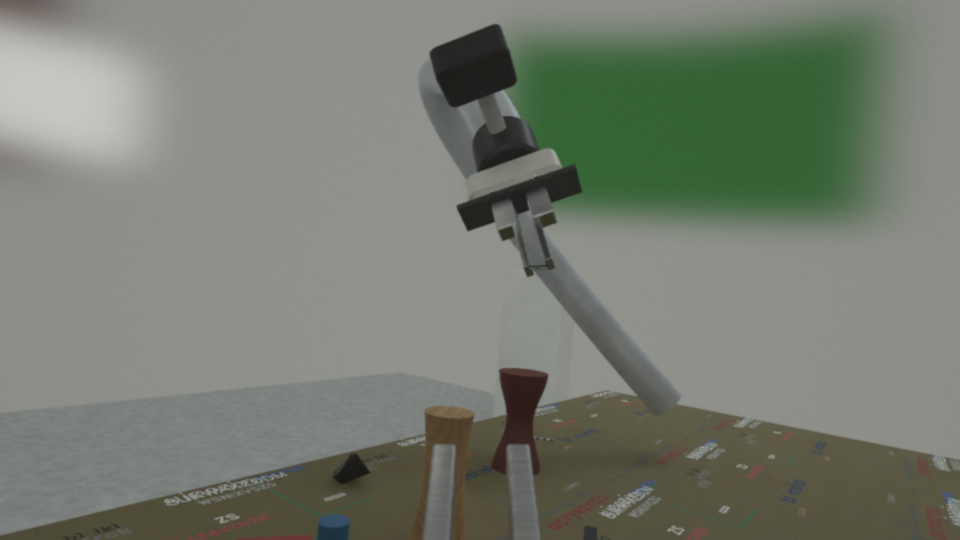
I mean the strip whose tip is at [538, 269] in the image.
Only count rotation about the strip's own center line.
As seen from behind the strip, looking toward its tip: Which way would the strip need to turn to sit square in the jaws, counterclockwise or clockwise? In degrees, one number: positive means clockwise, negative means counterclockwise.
17
